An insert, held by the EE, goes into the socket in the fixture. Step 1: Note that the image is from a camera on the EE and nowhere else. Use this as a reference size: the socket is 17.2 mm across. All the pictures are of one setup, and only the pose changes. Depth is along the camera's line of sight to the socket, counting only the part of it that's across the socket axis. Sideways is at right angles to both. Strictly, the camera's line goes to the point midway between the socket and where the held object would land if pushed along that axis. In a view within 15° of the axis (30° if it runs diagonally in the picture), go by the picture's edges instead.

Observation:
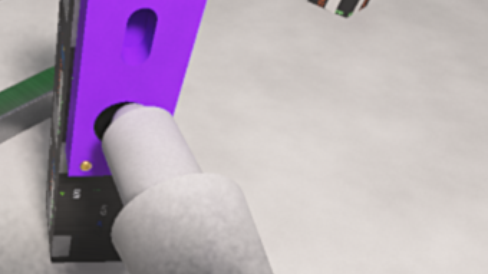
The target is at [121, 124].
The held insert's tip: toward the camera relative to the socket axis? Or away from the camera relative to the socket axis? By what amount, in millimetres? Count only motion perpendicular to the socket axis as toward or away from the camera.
Toward, 2.9 mm

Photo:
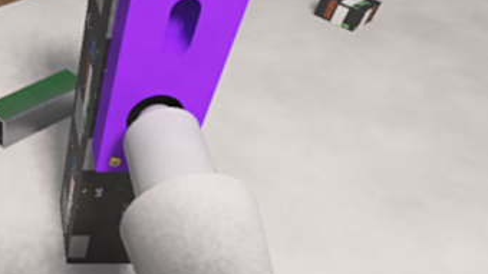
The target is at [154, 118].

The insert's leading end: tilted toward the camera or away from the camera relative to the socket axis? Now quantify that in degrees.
0°

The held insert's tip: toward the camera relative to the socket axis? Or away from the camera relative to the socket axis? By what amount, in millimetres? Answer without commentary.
0.0 mm

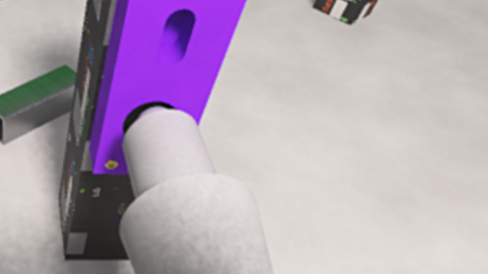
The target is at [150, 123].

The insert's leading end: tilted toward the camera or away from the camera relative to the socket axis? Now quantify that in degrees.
Away, 2°

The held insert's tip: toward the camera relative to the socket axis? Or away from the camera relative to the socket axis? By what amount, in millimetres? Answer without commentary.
Toward, 2.9 mm

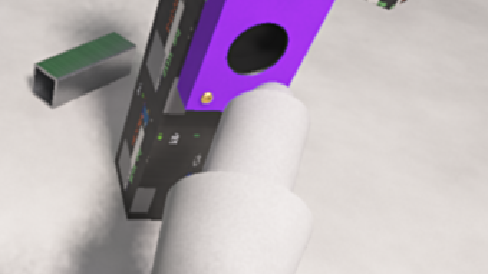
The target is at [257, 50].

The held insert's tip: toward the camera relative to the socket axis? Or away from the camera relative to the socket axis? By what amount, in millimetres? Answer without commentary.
Away, 1.2 mm

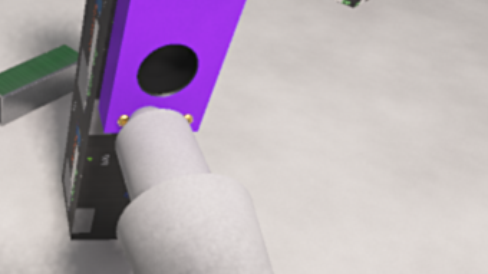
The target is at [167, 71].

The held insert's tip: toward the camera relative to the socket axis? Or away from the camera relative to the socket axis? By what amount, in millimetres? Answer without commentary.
Away, 12.8 mm

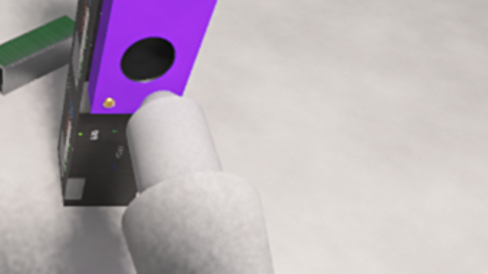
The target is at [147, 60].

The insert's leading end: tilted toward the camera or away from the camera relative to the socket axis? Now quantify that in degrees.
0°

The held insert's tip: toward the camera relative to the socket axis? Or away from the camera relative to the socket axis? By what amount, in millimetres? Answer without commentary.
Away, 0.4 mm

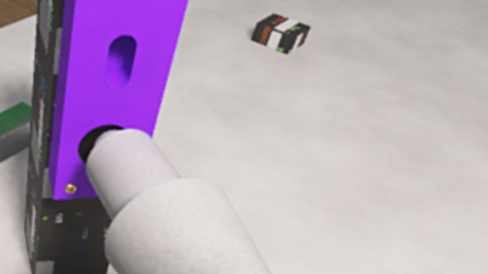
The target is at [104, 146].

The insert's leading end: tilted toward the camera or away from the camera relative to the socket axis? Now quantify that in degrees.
Away, 1°

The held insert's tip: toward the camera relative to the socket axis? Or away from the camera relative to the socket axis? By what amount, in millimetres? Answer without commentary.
Toward, 2.8 mm

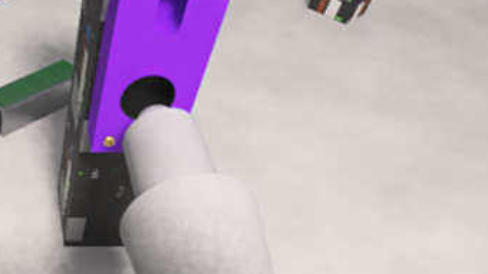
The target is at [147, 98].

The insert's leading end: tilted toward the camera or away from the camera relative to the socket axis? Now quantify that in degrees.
0°

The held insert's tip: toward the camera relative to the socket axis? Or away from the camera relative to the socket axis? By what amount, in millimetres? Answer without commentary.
Away, 0.3 mm
